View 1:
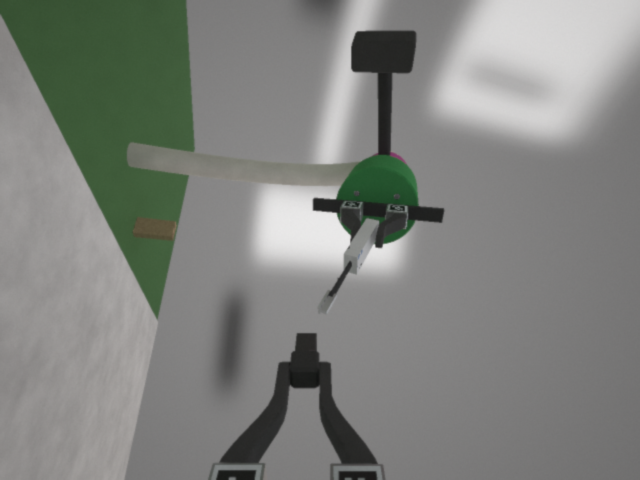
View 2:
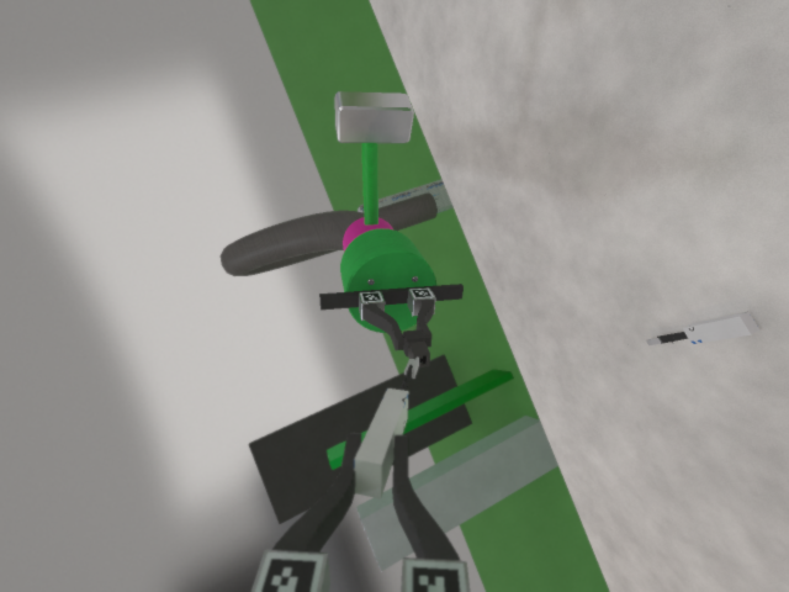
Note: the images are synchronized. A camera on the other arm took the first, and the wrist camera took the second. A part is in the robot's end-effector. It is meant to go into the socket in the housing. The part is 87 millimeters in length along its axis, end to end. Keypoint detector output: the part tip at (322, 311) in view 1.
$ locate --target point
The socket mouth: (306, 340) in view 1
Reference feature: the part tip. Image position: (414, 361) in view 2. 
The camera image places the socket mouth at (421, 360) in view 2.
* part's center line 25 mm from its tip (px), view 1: (340, 281)
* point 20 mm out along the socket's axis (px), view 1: (308, 314)
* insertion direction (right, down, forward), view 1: [-0.01, 0.44, -0.90]
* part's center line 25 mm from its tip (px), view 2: (405, 384)
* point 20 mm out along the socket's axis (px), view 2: (431, 382)
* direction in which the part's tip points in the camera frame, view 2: [0.23, -0.29, 0.93]
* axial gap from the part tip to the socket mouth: 1.15 cm
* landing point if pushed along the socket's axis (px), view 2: (409, 348)
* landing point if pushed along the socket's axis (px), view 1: (322, 326)
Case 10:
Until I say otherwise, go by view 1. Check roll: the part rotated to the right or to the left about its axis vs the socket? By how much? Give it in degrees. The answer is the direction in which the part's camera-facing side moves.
Unclear from this view: somewhere between 15° left and 15° right. A closer look or another angle would help.
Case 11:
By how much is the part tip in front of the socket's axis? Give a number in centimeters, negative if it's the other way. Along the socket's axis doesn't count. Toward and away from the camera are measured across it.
+0.95
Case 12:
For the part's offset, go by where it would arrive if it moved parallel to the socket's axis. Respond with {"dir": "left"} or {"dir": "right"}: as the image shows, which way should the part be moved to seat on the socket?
{"dir": "left"}
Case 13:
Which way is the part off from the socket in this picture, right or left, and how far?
Right, 7.5 mm
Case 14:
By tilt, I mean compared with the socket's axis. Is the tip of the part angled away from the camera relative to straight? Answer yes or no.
yes
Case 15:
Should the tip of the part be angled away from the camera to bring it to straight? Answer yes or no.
no
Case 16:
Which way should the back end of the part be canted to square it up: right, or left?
It should be canted left.
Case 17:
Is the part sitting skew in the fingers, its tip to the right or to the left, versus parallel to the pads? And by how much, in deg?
11° left
